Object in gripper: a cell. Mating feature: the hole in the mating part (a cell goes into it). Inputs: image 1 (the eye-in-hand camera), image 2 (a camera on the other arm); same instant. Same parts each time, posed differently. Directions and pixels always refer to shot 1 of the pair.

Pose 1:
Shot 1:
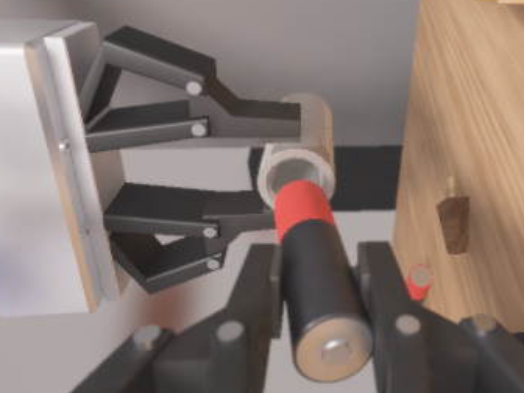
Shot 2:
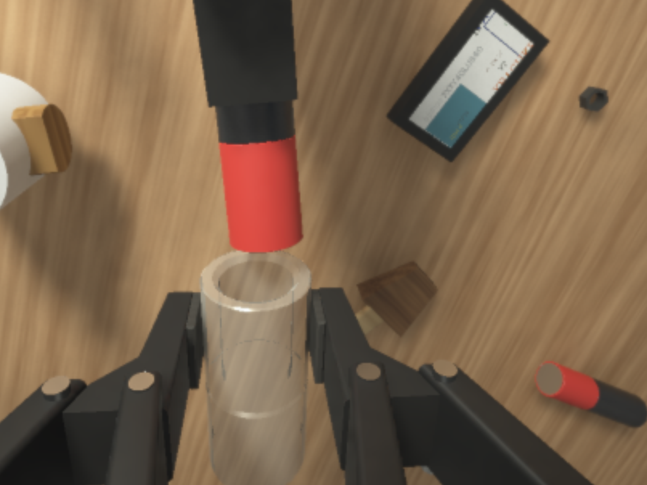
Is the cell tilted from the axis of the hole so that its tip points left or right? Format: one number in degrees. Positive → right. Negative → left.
-8.5
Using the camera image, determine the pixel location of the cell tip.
[300, 203]
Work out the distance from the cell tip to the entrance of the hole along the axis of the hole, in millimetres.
8.9 mm

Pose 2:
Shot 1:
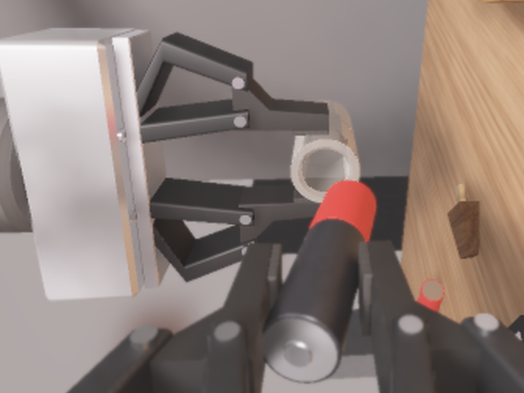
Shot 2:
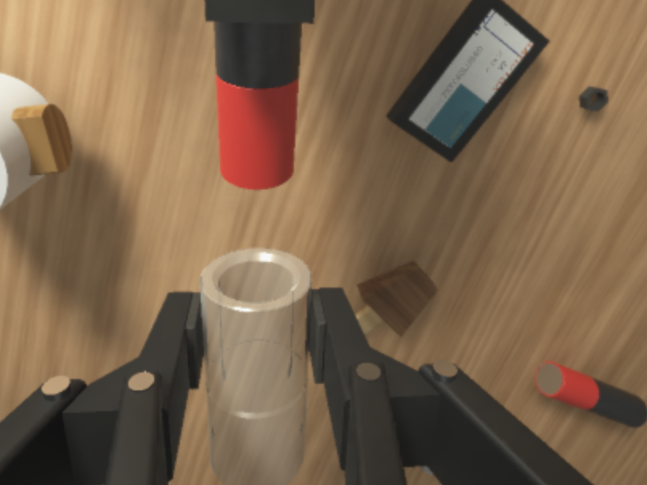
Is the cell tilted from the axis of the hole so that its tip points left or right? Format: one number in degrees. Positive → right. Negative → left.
13.1
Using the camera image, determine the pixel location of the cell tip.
[350, 203]
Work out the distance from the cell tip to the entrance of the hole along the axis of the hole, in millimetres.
25.2 mm

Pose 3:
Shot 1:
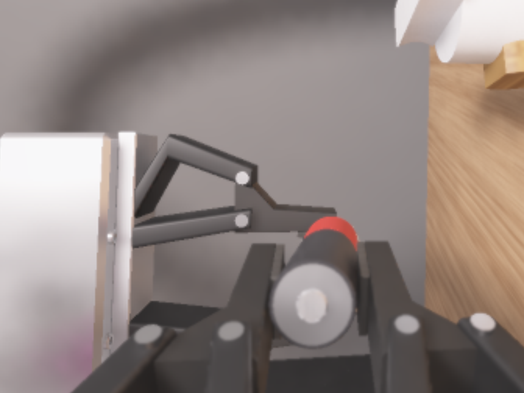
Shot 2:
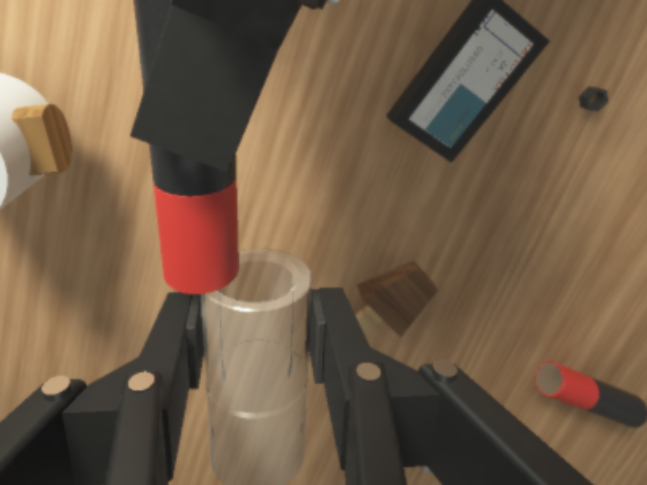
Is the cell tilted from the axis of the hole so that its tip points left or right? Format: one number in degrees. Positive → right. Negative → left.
4.9
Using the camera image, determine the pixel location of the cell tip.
[331, 242]
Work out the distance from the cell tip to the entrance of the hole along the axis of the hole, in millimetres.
2.2 mm
